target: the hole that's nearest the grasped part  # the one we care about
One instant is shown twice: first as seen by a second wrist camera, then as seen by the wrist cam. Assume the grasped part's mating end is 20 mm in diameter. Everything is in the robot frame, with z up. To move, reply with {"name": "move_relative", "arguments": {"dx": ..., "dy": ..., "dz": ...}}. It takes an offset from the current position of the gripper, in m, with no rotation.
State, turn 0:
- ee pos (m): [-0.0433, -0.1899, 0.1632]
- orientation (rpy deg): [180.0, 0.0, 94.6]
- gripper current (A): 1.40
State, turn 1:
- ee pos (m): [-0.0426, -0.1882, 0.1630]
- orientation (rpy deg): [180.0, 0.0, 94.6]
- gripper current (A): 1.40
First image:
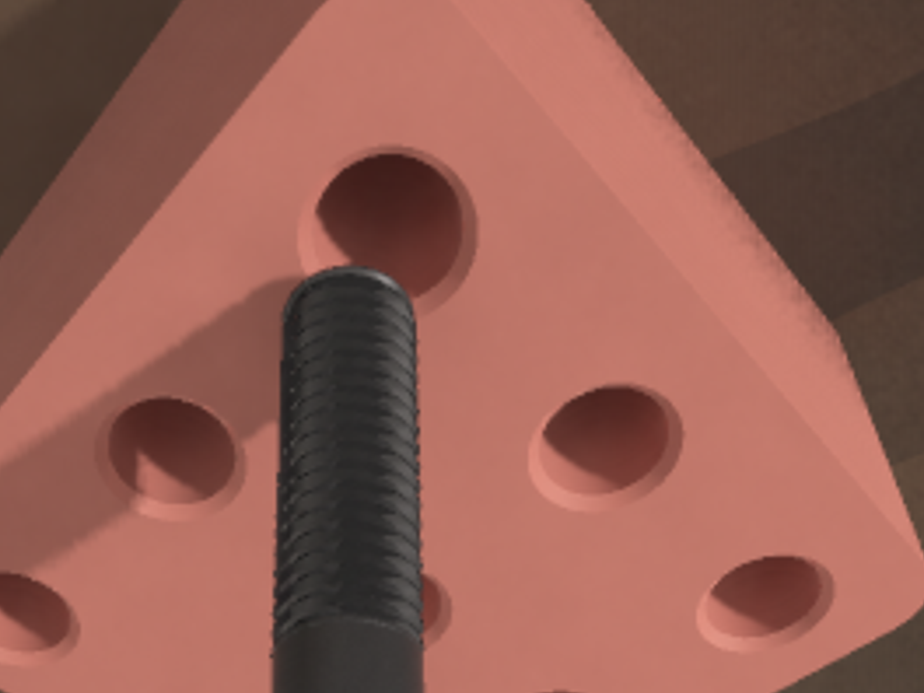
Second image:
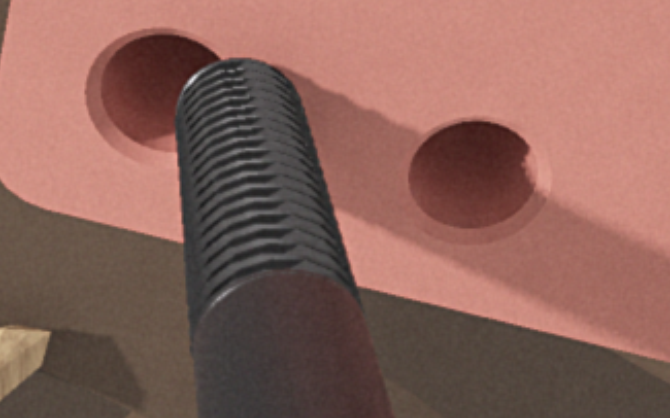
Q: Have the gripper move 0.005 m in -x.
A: {"name": "move_relative", "arguments": {"dx": -0.0050, "dy": 0.0000, "dz": 0.0000}}
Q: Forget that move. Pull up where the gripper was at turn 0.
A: [-0.0433, -0.1899, 0.1632]
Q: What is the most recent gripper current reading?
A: 1.40 A
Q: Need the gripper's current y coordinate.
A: -0.1882 m
